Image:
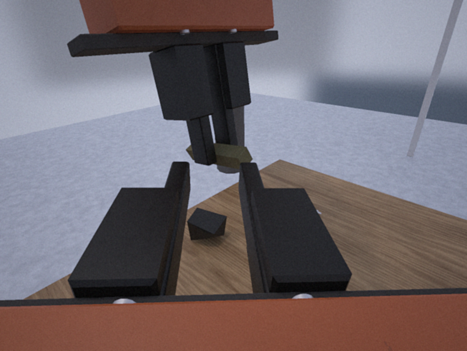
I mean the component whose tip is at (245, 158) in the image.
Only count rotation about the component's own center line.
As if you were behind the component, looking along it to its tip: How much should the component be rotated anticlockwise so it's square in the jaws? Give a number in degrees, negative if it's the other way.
24.4
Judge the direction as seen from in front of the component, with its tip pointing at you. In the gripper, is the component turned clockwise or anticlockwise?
anticlockwise
